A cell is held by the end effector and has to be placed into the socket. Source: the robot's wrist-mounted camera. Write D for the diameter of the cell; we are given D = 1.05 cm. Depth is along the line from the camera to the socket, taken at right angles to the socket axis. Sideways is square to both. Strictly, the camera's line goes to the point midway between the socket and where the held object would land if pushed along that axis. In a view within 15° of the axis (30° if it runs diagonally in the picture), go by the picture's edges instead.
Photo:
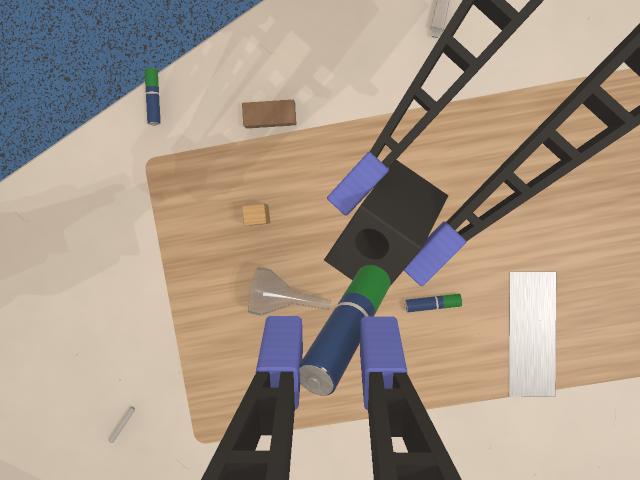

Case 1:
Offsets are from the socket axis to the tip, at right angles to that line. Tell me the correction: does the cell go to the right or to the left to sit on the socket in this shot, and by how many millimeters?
To the left, 6.4 millimeters
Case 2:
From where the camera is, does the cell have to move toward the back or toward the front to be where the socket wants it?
back
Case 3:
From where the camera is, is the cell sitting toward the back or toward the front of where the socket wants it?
front
